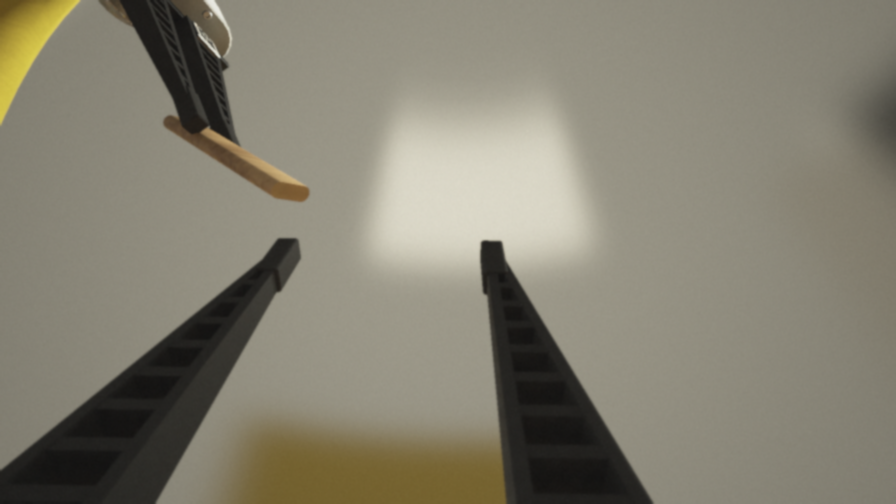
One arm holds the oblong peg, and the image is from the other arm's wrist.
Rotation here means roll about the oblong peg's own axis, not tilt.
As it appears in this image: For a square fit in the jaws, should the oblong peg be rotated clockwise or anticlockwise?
Clockwise
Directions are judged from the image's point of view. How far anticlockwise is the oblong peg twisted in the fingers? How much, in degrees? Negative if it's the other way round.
26.1
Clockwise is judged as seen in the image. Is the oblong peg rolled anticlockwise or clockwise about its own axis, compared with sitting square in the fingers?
Anticlockwise
